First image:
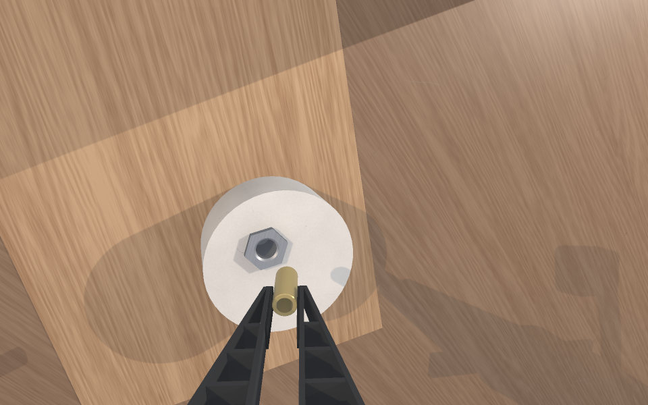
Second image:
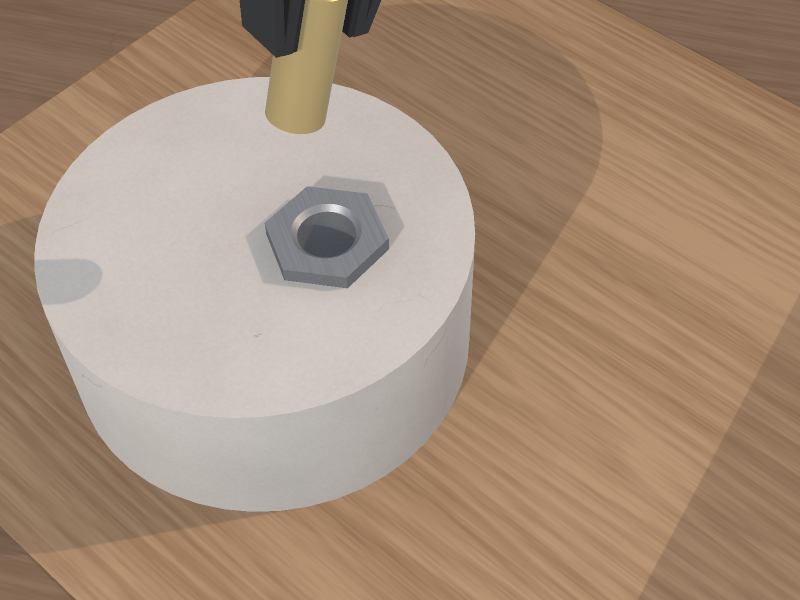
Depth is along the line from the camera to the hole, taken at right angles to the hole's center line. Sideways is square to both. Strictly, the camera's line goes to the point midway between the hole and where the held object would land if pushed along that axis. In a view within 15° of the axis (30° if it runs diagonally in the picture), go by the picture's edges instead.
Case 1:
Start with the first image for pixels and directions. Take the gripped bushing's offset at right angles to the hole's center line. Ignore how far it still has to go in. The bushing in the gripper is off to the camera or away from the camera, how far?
Away from the camera, 2.0 mm.
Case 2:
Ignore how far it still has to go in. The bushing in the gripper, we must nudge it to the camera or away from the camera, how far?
To the camera, 2.0 mm.
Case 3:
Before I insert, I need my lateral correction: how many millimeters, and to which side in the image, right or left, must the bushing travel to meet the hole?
3.0 mm, left
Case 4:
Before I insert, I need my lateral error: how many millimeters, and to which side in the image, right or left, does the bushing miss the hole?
3.0 mm, right
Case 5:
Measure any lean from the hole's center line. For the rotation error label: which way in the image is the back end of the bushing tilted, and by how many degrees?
Left, 14°
